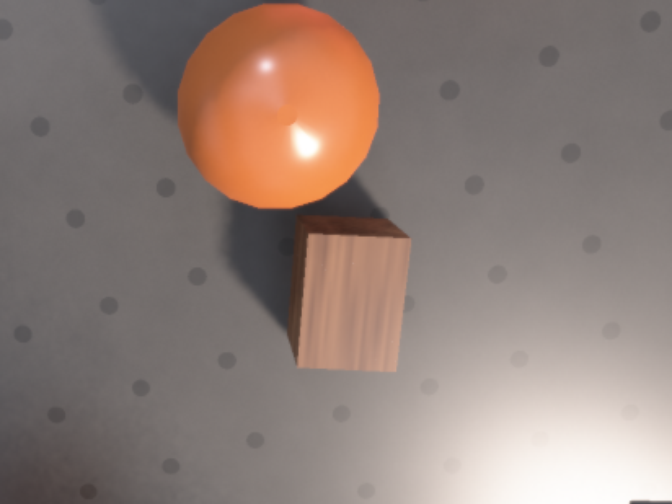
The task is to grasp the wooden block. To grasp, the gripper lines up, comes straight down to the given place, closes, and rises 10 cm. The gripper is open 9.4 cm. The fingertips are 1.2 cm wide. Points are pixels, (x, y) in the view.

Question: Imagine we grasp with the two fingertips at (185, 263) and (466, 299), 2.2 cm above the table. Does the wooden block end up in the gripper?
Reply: Yes.
